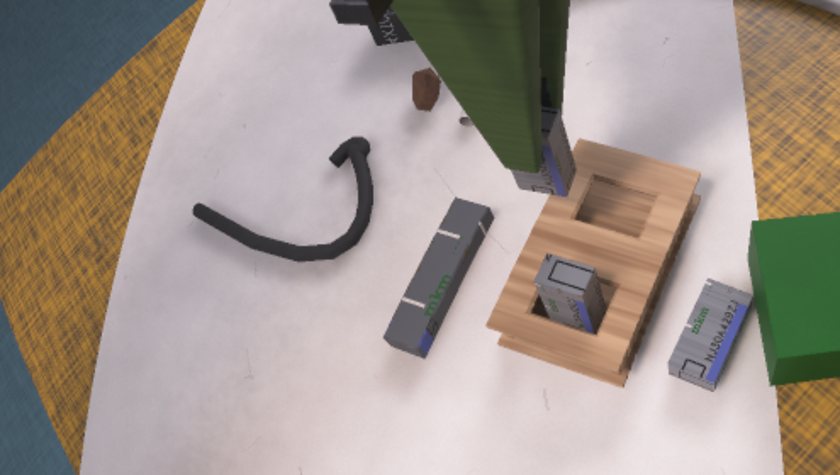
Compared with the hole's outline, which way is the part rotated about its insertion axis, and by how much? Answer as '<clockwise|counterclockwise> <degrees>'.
counterclockwise 7
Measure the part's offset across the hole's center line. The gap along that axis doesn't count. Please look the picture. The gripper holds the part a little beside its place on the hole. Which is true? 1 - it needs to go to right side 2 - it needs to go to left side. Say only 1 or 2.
1
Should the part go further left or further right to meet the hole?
right
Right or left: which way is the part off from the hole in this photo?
It's off to the left.
